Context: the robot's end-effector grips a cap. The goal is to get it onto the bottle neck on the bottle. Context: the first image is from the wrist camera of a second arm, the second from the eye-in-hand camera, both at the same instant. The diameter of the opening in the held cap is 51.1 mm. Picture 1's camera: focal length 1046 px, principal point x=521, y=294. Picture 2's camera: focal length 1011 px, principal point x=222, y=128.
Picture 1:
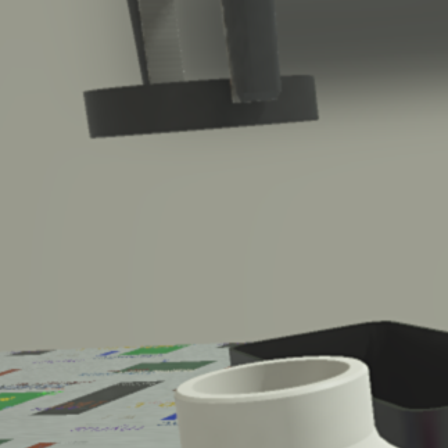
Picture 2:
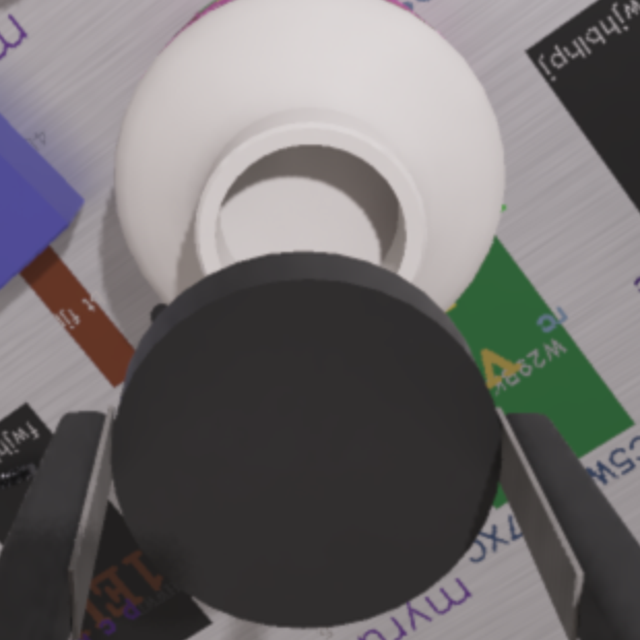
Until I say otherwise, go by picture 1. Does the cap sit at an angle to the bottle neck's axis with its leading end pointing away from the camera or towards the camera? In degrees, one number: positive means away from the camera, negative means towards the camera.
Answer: 3
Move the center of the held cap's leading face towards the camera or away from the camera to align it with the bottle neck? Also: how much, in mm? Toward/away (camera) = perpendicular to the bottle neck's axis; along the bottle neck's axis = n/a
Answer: Away, 0.4 mm
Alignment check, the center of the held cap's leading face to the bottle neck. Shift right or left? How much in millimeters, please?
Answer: Right, 8.2 mm
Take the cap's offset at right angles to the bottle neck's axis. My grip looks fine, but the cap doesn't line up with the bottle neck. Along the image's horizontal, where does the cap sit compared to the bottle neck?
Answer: To the left of it.
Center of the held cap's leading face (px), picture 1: x=207, y=129
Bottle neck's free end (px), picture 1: x=272, y=375
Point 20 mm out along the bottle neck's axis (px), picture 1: x=262, y=300
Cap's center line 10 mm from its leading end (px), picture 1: x=202, y=88
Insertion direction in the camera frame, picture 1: [0.09, 0.99, 0.13]
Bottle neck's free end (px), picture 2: x=310, y=236
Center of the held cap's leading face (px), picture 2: x=301, y=421
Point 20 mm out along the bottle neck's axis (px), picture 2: x=312, y=270
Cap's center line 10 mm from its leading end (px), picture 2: x=305, y=457
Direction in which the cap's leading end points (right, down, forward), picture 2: [0.01, -0.24, 0.97]
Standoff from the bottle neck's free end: 64.7 mm
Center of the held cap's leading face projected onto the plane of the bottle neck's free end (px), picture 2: x=297, y=271
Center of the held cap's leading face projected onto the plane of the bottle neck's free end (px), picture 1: x=239, y=380
